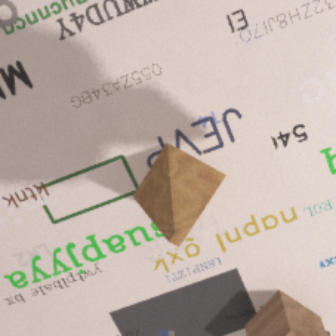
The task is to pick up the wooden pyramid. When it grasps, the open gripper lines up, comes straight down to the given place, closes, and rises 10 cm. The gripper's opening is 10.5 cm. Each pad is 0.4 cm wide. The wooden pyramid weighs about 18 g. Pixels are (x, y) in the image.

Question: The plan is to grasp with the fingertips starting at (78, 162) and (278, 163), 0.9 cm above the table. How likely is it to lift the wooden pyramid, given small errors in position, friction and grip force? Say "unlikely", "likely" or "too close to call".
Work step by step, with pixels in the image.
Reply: Way in: clear.
The fingers overlap it by 1.5 cm from their tips.
They meet a corner or a slope.
That's too steep for friction to hold.
Answer: unlikely
